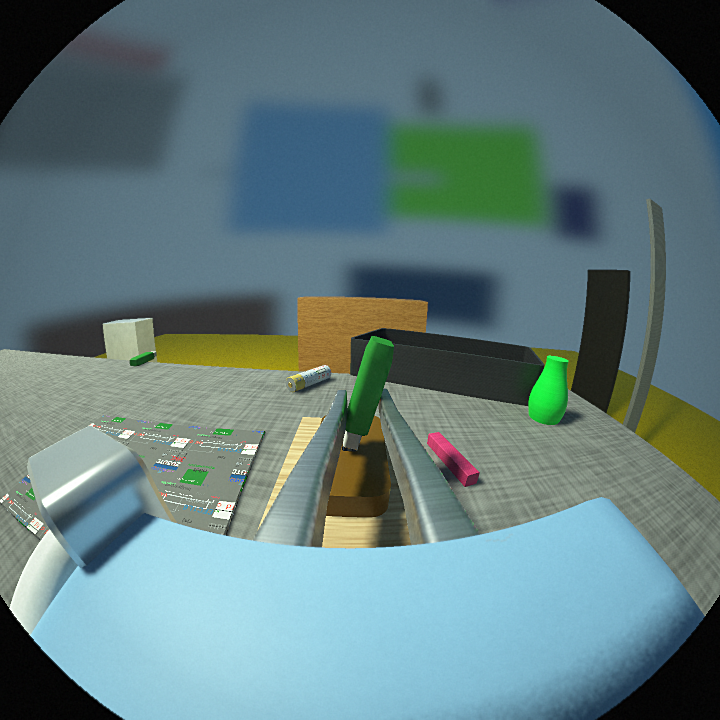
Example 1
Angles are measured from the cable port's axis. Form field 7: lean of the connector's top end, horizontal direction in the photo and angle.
Right, 14°
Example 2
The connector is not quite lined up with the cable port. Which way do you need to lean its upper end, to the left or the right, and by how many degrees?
To the left, 14°
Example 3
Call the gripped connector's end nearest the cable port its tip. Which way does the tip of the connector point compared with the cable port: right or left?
Left
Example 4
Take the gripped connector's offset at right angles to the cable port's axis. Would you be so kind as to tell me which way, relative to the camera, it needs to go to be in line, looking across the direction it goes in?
Away from the camera
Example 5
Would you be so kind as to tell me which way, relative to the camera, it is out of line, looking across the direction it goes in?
Toward the camera
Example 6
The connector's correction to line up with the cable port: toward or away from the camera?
Away
